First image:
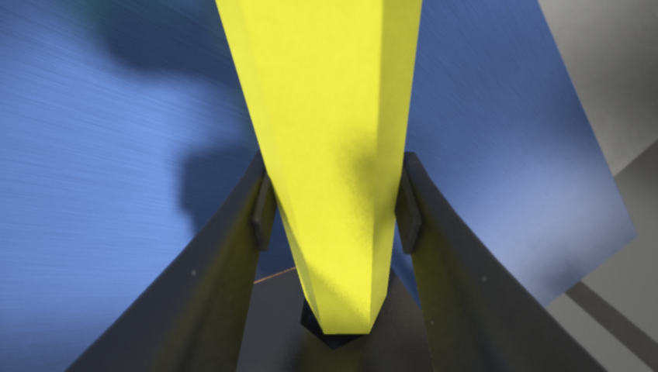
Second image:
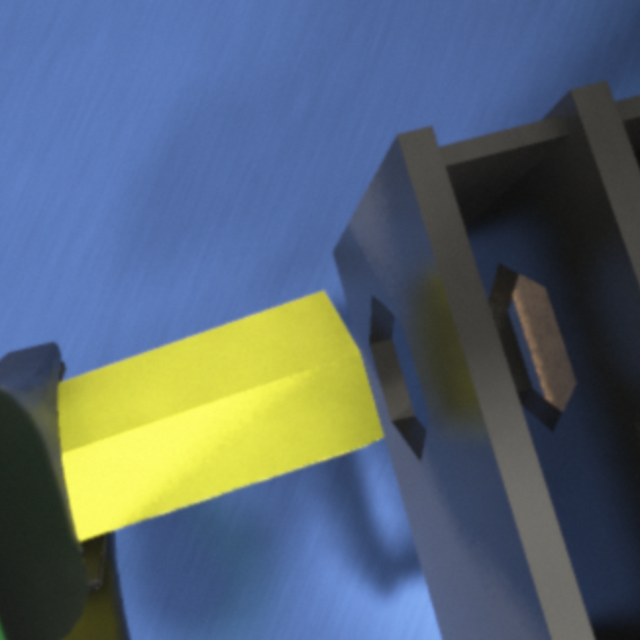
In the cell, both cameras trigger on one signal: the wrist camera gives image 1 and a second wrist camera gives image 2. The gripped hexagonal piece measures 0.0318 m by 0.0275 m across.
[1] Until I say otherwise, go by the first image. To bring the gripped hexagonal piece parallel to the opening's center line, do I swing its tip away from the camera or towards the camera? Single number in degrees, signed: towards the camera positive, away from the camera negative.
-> 3

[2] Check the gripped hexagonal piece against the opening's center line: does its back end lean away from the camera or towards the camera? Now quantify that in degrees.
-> 3° towards

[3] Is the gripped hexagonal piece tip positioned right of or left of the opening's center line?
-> right

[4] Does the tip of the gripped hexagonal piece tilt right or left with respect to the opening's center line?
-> right

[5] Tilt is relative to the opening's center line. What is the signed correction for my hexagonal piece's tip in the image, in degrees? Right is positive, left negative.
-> -5°

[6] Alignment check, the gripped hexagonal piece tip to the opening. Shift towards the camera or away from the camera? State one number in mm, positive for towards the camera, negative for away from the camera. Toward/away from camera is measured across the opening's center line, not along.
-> 1
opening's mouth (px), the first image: (336,307)
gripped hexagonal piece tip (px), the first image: (345,295)
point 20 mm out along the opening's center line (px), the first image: (338,281)
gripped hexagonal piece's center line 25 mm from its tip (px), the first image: (342,261)
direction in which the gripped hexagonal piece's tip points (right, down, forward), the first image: [0.09, 0.74, 0.67]
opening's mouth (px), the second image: (395,376)
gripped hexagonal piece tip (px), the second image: (347,370)
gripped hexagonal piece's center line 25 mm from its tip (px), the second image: (218,414)
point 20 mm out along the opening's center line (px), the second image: (288,401)
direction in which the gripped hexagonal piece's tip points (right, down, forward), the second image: [0.94, -0.33, -0.06]
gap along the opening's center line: 8 mm
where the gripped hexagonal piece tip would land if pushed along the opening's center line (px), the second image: (391,359)
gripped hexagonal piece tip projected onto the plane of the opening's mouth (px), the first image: (344,305)
